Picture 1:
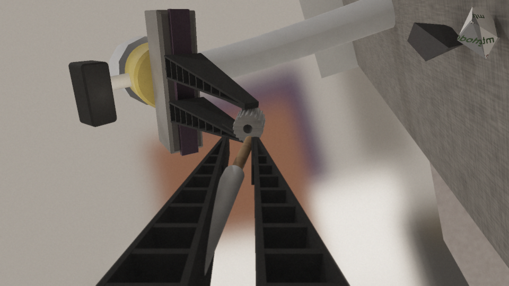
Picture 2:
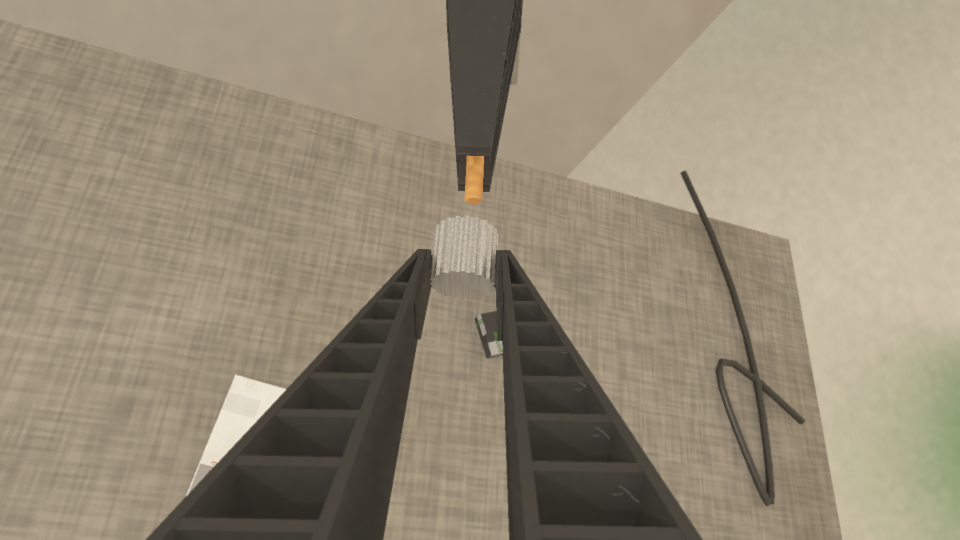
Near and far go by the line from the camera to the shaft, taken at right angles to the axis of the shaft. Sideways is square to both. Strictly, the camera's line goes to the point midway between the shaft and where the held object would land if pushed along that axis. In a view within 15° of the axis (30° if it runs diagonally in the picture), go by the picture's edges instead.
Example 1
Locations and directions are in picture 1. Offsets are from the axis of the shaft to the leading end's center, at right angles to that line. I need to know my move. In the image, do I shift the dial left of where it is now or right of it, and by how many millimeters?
Right of it, 3.8 mm
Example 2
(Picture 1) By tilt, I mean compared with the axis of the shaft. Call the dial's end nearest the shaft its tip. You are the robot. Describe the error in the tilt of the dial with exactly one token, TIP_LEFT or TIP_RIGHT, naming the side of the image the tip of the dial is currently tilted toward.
TIP_RIGHT
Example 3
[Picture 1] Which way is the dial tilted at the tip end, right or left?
Right
